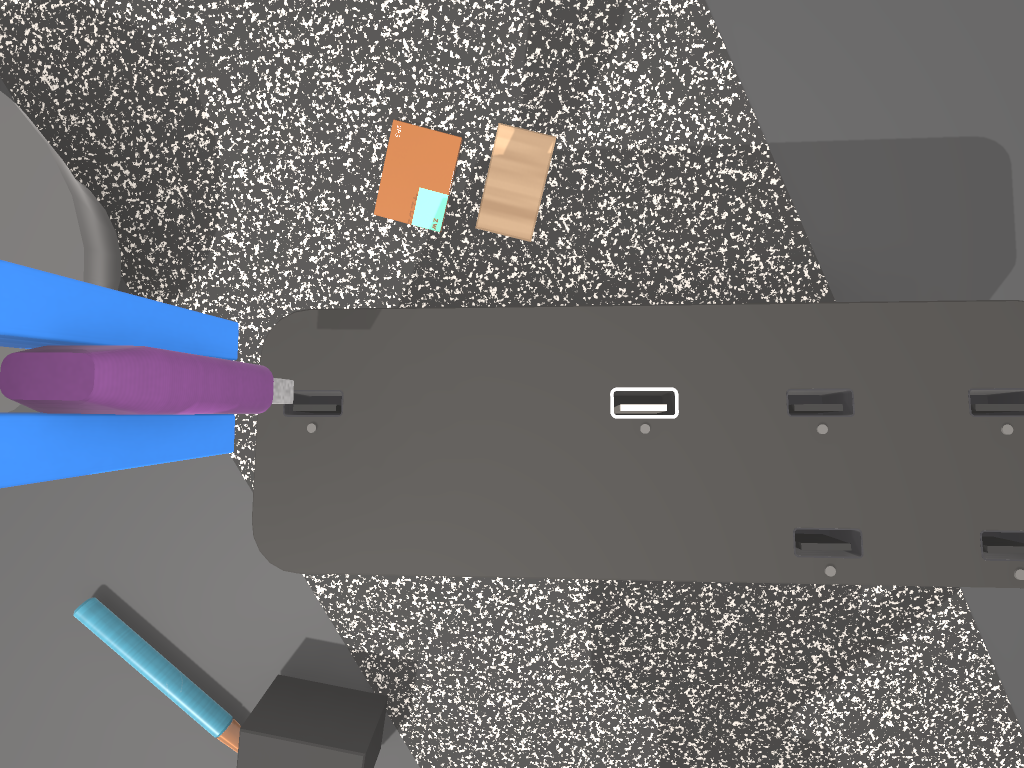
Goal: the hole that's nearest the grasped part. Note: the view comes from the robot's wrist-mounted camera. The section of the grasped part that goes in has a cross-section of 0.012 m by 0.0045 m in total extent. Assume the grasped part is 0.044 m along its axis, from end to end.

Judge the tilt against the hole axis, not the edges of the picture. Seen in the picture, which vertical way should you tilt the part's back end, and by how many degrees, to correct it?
Up, 2.9°
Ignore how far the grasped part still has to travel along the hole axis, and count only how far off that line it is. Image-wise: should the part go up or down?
Down
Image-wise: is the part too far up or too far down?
Too far up
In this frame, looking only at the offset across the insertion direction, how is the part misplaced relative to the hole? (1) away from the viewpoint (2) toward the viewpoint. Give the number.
1
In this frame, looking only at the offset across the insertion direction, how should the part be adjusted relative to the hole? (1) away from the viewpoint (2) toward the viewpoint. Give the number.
2
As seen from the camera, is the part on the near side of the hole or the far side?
far
